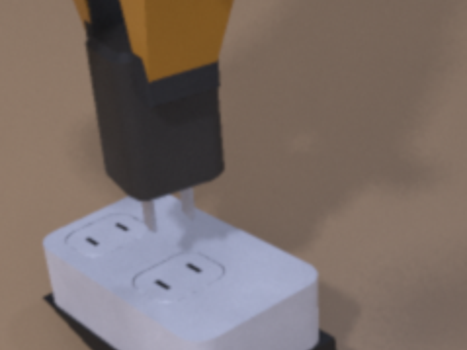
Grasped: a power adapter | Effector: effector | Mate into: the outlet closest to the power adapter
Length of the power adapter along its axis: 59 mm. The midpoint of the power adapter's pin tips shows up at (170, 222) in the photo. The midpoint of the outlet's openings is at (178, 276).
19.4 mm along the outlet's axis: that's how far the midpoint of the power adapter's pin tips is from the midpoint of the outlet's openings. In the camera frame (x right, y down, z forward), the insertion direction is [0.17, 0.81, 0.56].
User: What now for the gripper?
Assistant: Twist the power adapter 13° counterclockwise, as seen from its back end. Shift the power adapter 0.6 mm right and 0.6 mm towards the camera. Then guide it straight in.

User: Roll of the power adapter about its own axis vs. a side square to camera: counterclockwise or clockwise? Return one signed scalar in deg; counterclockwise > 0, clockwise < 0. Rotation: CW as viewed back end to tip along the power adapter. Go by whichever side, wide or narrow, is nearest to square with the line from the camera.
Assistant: 22

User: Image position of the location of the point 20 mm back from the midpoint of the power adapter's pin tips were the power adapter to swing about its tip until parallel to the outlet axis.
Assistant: (163, 162)

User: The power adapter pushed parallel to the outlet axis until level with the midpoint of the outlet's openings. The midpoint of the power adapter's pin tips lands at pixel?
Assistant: (176, 275)

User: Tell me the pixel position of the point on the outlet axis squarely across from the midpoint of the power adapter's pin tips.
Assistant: (172, 222)

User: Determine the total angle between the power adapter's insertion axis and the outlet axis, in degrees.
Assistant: 0
